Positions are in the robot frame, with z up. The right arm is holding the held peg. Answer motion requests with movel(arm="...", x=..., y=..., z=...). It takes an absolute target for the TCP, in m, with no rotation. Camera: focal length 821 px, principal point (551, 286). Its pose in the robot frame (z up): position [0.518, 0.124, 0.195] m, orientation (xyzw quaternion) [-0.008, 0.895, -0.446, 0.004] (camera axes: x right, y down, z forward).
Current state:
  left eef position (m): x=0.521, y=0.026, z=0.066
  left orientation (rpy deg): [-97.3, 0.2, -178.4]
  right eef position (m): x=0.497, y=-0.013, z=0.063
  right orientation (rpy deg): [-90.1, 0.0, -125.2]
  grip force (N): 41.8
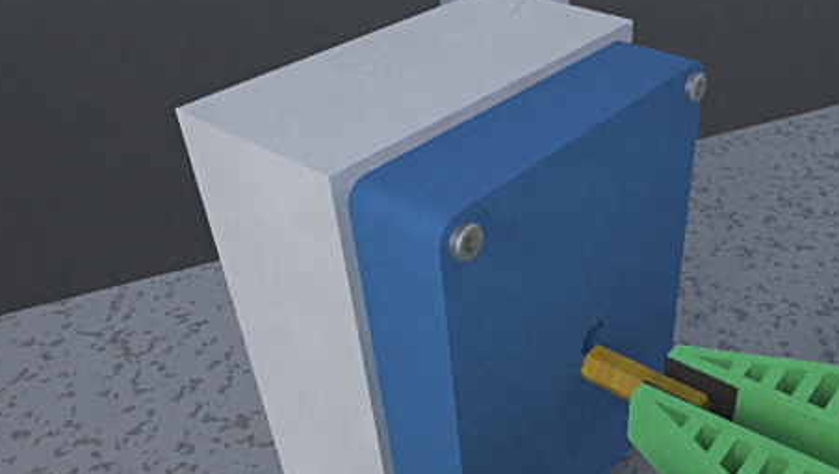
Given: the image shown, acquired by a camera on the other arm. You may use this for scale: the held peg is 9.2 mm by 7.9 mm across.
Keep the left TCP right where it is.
movel(arm="left", x=0.521, y=0.026, z=0.066)
